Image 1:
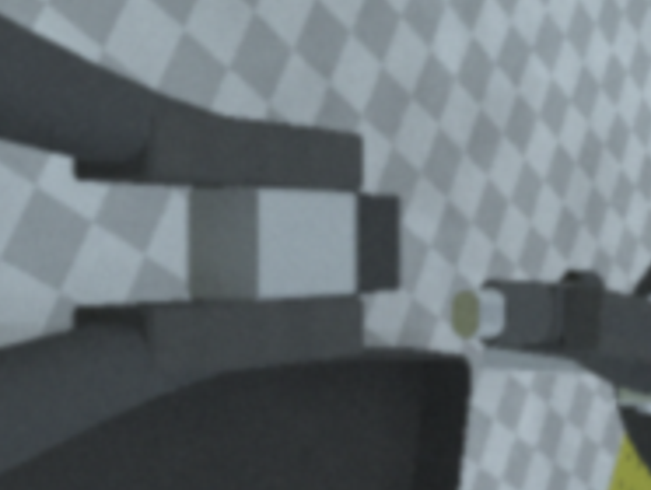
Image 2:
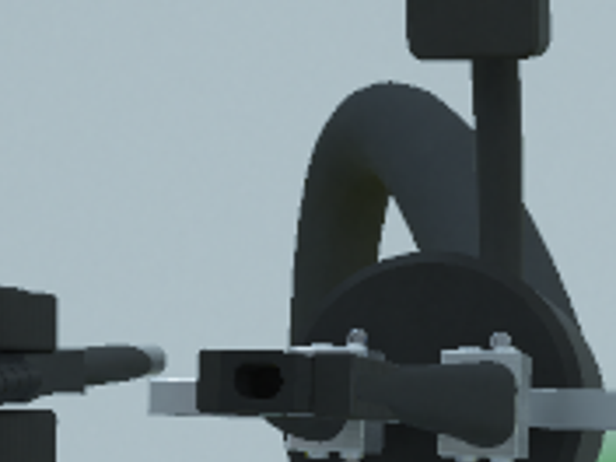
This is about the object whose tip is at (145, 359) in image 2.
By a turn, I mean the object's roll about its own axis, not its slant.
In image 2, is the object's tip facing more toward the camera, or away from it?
Away
